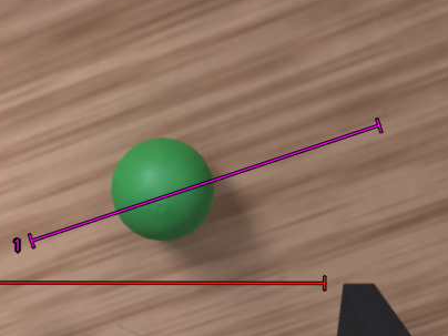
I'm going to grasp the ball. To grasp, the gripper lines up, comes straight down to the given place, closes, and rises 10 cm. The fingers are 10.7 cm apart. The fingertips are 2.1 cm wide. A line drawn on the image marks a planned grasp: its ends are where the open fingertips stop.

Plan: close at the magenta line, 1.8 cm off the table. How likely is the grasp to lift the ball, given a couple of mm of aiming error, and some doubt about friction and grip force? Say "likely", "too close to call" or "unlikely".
likely
